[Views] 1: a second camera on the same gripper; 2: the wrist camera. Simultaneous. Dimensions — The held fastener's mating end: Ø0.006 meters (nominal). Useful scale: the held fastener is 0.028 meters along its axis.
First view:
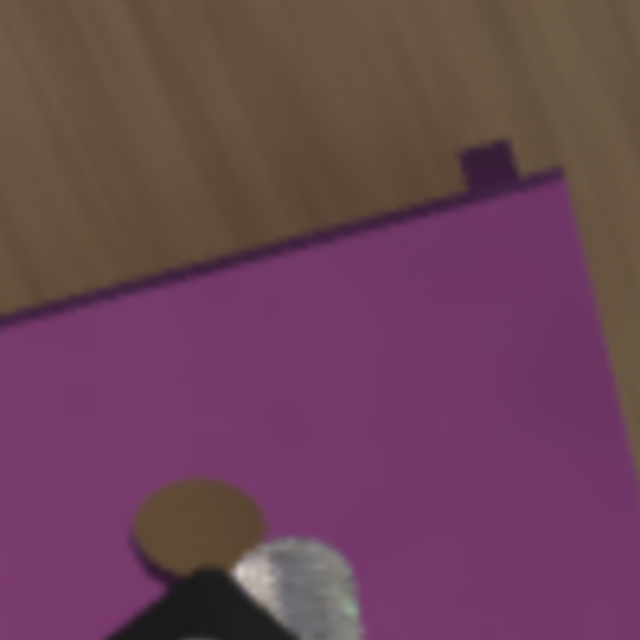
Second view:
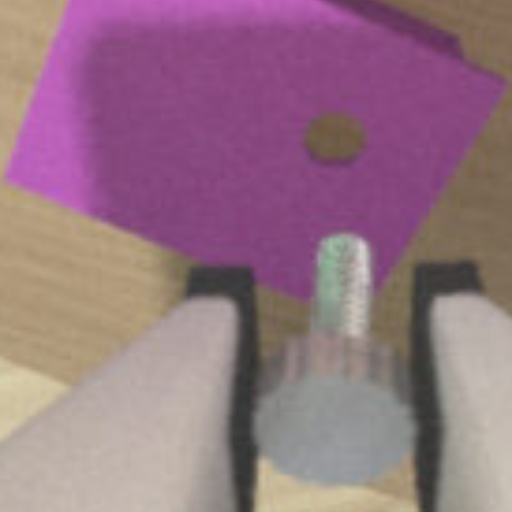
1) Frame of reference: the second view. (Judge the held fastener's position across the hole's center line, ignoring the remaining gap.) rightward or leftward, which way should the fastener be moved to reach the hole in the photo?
leftward
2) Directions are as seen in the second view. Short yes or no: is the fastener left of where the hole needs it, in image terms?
No
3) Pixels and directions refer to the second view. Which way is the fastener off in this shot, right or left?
It's off to the right.
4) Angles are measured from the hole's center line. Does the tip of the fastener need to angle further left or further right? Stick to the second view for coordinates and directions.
Further left
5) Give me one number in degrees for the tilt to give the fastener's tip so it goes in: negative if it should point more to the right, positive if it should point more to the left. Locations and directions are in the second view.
+2.4°
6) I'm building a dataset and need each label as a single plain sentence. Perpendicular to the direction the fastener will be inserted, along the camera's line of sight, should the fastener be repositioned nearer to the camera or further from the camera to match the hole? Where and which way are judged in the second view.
It should be repositioned nearer to the camera.
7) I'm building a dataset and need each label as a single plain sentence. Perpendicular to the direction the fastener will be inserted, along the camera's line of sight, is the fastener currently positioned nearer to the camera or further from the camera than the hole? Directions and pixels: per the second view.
It is positioned further from the camera.
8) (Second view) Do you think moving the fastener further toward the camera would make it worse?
No
